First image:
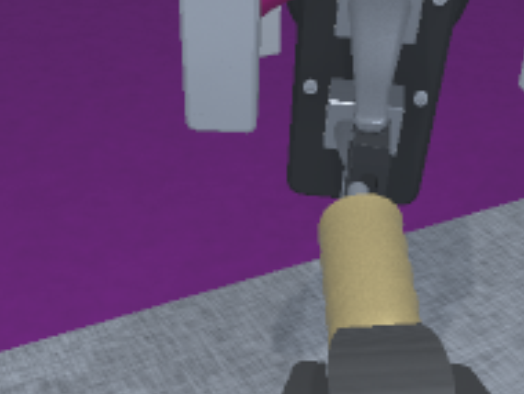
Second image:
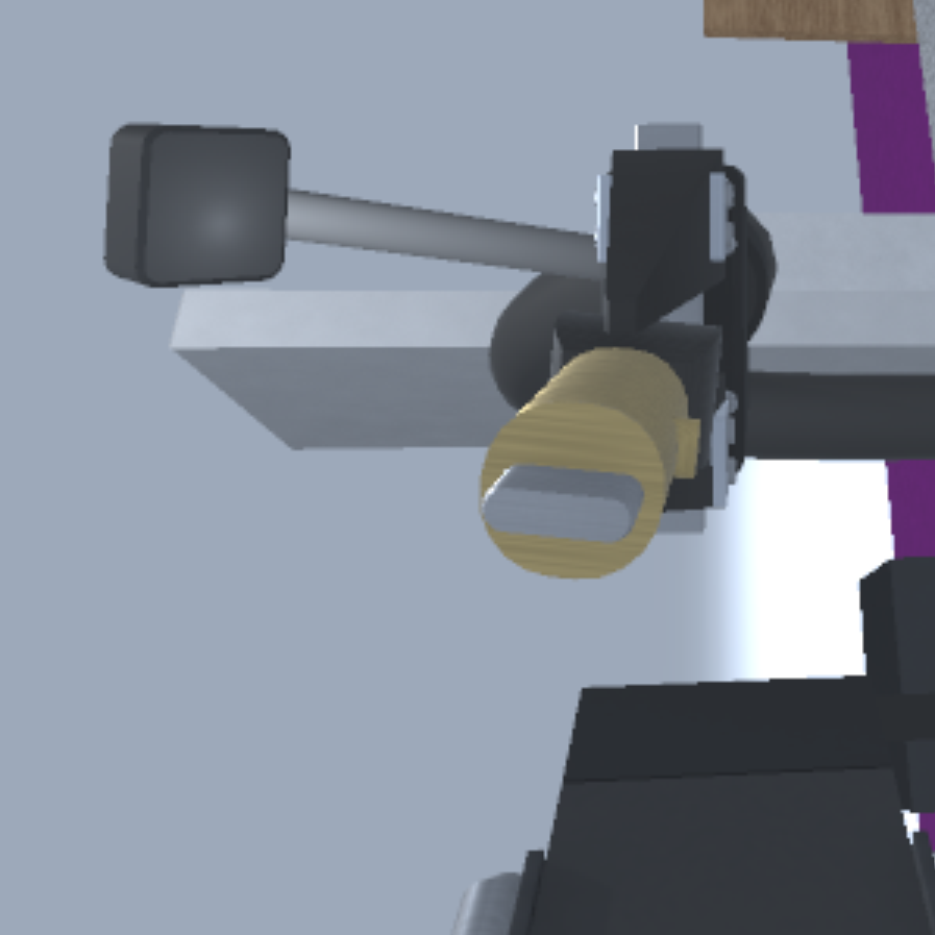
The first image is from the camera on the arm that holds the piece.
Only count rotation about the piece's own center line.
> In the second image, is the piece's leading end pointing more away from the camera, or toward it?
Toward

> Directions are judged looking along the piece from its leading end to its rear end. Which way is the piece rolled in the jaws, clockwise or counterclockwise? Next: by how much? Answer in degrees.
Clockwise, 7°

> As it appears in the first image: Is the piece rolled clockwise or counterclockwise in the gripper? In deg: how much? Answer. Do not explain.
Counterclockwise, 7°

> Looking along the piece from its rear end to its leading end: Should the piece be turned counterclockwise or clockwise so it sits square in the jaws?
Clockwise

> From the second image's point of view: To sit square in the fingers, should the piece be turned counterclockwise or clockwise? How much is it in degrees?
Counterclockwise, 7°
